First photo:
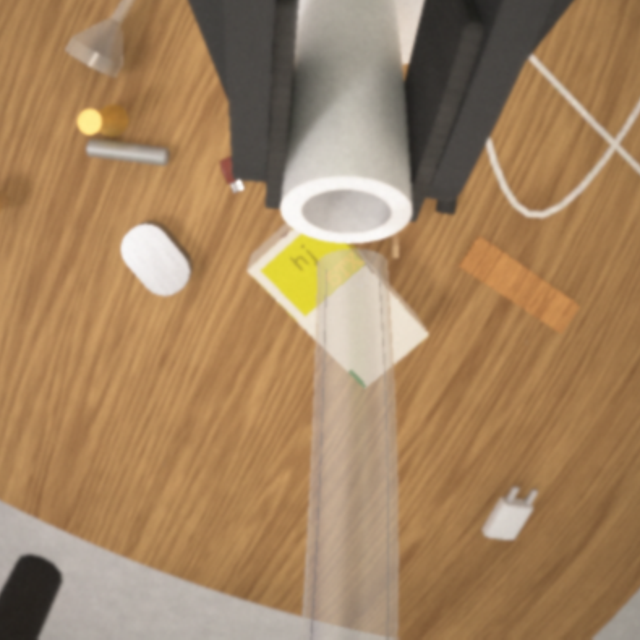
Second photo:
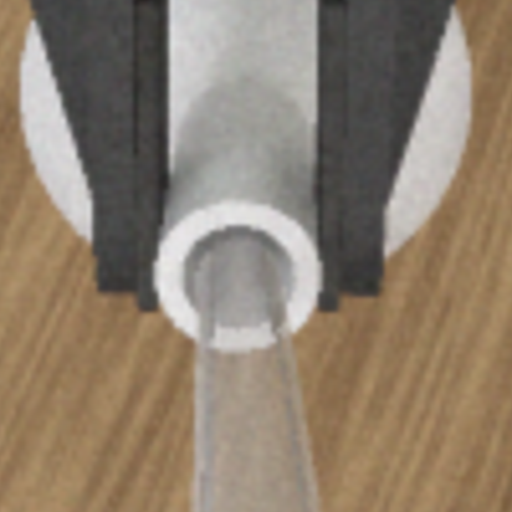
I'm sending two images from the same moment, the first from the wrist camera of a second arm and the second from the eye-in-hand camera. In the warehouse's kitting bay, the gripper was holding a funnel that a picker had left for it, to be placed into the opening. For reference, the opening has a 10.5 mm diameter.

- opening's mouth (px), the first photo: [346, 213]
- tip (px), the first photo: [352, 264]
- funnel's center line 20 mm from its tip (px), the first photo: [354, 464]
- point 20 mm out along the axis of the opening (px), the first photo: [339, 386]
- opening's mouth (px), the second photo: [238, 277]
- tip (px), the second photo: [239, 276]
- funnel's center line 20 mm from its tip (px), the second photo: [247, 386]
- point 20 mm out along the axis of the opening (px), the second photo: [233, 383]
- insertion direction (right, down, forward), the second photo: [0.01, -0.49, 0.87]
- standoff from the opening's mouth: 8.2 mm
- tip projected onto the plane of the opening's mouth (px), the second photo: [240, 237]
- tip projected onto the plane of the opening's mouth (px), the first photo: [353, 195]
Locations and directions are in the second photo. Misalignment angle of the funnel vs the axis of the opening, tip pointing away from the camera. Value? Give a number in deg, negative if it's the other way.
1
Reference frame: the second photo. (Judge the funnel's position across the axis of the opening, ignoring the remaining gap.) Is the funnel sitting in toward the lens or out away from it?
in
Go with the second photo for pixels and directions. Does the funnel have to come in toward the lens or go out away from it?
out
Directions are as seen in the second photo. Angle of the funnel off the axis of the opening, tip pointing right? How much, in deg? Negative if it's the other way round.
-3
